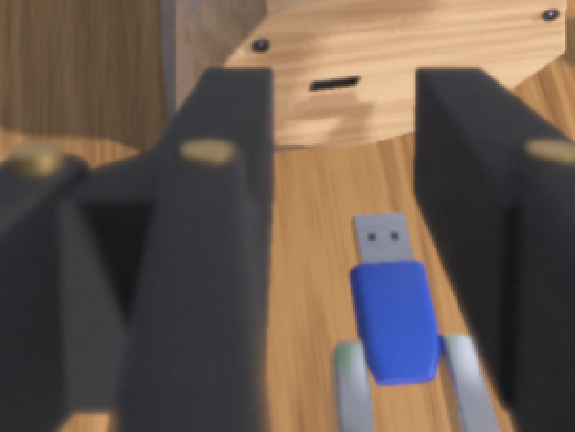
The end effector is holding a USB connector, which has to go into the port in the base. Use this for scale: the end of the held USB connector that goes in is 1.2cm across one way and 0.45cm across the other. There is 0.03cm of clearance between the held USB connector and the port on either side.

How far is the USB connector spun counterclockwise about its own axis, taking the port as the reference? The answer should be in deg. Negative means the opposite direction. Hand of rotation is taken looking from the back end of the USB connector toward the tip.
0
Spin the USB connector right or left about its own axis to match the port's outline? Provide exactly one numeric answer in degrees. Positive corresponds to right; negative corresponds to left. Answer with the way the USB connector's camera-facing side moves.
0
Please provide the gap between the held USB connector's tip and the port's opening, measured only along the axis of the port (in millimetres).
40 mm
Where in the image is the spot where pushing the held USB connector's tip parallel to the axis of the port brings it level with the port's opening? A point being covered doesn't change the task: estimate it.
[340, 65]
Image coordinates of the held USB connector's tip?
[377, 217]
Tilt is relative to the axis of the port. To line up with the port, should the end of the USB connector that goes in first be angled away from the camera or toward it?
toward
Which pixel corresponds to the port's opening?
[334, 83]
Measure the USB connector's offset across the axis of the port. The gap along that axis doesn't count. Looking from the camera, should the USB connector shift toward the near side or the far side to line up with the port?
Far side
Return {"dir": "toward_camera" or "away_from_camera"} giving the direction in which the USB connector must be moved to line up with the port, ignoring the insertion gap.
{"dir": "away_from_camera"}
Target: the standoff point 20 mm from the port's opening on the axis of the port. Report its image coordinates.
[351, 153]
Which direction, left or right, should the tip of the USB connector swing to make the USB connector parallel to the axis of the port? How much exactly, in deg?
left, 4°
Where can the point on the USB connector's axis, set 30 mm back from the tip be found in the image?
[401, 351]
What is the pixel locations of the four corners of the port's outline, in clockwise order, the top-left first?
[313, 82], [358, 76], [355, 85], [310, 90]
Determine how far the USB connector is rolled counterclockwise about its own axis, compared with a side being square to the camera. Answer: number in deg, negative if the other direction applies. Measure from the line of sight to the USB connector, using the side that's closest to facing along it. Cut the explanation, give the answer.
-14
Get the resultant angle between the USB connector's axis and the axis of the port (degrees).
10°
